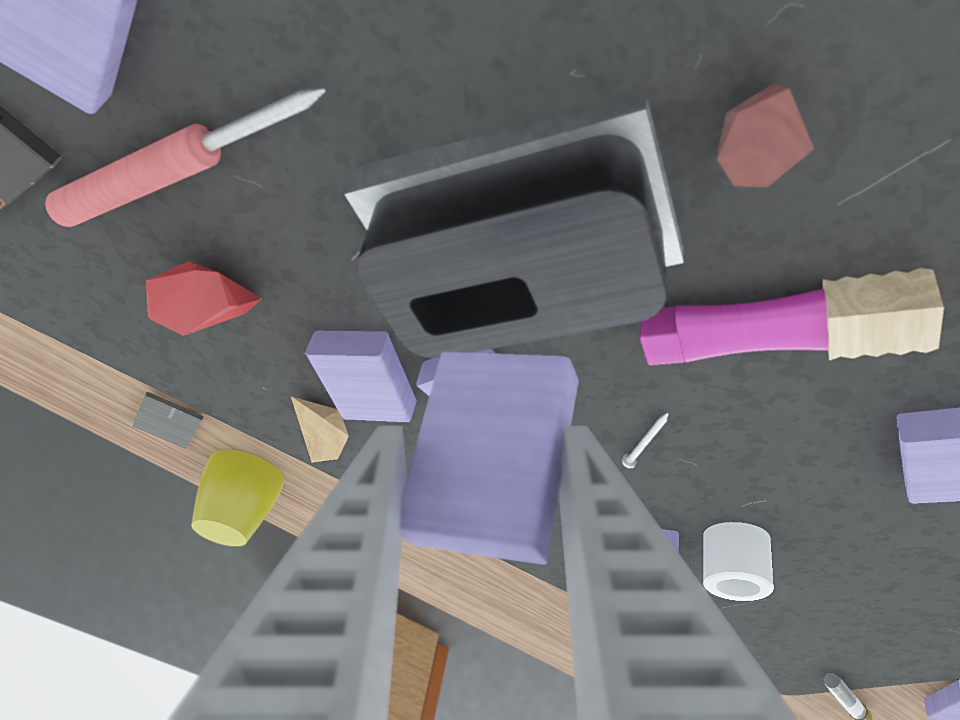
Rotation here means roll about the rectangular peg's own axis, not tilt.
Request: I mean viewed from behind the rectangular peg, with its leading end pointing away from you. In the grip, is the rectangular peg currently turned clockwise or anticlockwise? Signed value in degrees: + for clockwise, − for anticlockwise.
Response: -18
